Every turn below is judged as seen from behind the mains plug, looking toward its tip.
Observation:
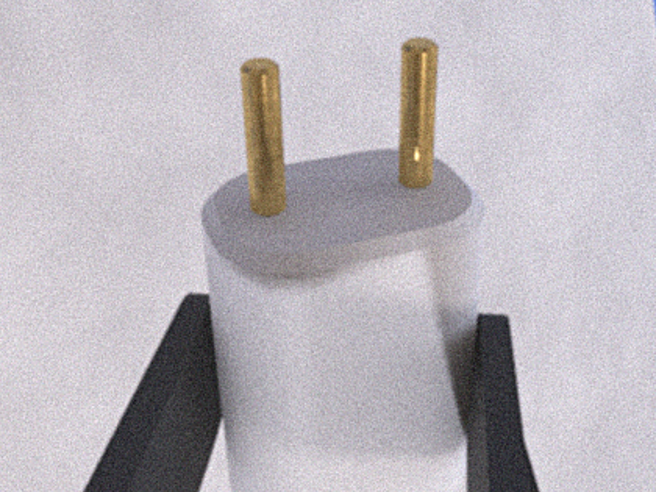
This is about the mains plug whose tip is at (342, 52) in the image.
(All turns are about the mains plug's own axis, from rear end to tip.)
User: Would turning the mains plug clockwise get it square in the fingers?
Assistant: No

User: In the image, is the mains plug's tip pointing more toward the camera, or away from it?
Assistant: Toward
